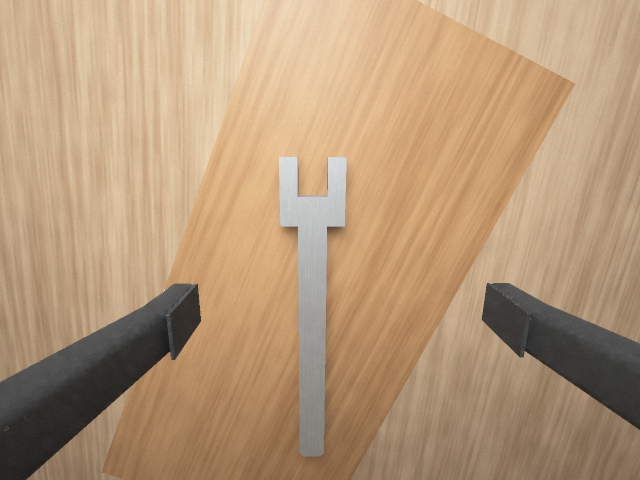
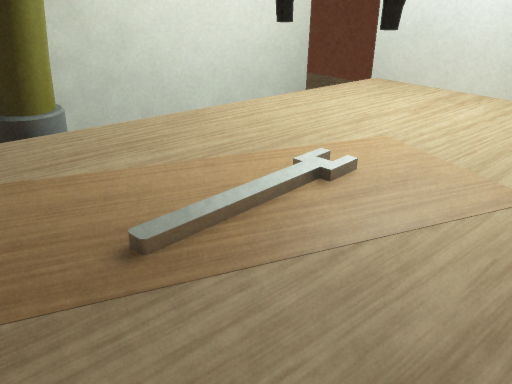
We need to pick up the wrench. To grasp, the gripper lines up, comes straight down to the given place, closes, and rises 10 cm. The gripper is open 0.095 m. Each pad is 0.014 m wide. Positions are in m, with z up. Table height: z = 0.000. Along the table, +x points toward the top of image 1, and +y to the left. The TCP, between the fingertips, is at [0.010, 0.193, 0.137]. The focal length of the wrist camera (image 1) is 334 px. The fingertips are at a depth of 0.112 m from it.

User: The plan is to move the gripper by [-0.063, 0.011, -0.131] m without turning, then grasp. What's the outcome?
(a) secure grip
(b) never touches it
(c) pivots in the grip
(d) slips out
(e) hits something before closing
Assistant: a
